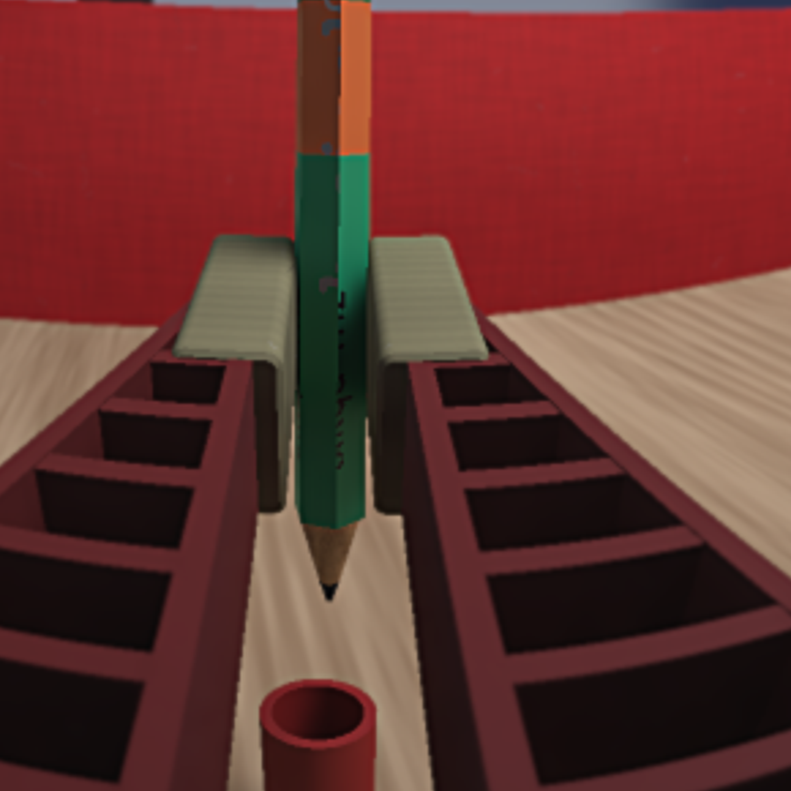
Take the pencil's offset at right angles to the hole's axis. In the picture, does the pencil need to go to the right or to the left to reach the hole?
It needs to go to the left.

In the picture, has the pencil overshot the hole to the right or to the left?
It has overshot to the right.
